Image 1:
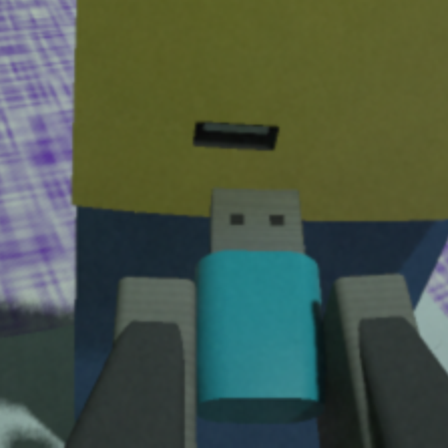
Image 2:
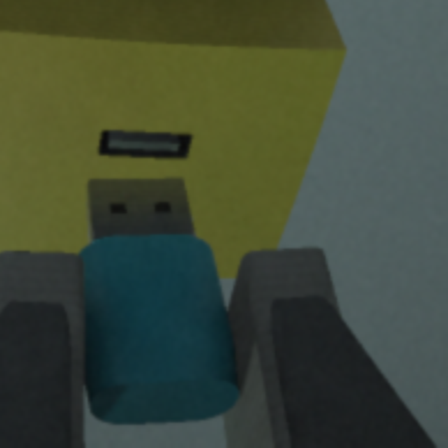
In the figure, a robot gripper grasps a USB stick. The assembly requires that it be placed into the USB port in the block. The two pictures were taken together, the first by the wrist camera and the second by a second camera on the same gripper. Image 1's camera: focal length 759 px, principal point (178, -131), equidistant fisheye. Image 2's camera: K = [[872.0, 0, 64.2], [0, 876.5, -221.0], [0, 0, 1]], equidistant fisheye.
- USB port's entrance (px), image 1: (235, 136)
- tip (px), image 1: (254, 198)
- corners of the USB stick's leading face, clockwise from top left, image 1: (212, 186), (299, 189), (294, 208), (210, 206)
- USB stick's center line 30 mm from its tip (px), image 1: (259, 389)
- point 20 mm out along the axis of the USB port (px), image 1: (243, 234)
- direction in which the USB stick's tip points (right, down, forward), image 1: [0.05, -0.43, 0.90]
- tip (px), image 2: (134, 190)
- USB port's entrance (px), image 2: (145, 145)
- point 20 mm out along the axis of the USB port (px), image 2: (155, 257)
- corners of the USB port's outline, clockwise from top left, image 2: (101, 129), (193, 133), (187, 159), (97, 155)
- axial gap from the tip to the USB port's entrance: 0.011 m
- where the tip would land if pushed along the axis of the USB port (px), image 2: (130, 132)
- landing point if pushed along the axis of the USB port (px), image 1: (249, 148)
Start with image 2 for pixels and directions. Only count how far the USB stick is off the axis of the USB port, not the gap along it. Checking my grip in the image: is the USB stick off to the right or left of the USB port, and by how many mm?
Left, 2 mm
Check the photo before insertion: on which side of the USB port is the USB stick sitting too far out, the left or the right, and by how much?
The left, 2 mm
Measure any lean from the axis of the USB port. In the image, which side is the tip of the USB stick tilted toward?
Left
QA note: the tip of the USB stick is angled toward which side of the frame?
Left
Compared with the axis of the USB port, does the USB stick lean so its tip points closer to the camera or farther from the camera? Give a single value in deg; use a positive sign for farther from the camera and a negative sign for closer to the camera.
5
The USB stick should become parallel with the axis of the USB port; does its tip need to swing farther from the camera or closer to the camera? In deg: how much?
closer, 5 deg
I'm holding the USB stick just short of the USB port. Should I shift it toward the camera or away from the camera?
I should shift it away from the camera.
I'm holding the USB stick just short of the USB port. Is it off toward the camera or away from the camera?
It's off toward the camera.
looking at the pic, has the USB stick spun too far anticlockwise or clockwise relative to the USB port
anticlockwise
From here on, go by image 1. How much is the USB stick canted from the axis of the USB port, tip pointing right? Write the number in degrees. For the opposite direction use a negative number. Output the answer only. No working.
3
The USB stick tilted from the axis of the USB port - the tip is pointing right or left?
right
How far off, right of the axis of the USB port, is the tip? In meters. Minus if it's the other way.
0.002
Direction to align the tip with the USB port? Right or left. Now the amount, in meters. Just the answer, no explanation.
left, 0.002 m
